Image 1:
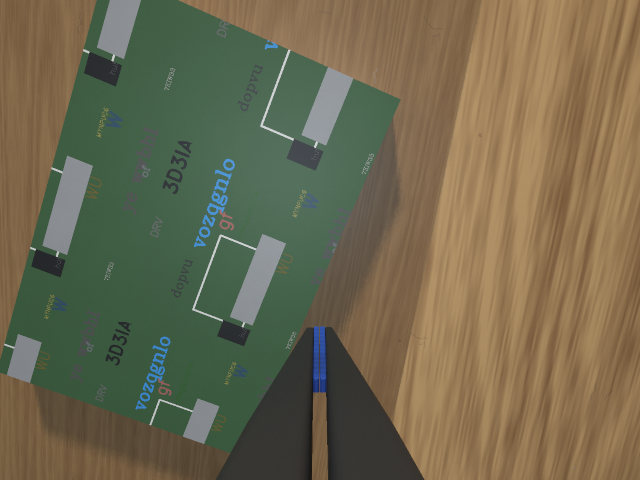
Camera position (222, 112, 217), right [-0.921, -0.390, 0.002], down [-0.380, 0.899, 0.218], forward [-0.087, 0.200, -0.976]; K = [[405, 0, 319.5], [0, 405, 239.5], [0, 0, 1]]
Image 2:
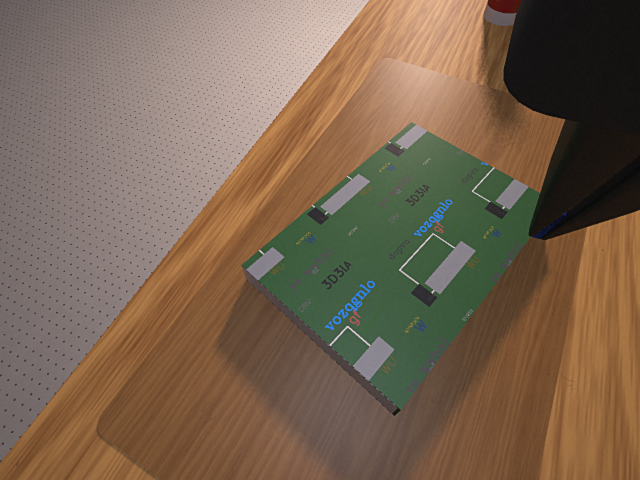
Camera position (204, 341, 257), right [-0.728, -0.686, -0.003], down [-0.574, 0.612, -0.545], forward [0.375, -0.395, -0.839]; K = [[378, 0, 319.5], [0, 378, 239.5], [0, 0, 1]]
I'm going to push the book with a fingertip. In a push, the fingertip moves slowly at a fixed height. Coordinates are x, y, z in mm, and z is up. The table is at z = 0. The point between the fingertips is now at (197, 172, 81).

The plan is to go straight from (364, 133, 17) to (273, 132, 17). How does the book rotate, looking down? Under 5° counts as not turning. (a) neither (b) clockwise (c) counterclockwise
b
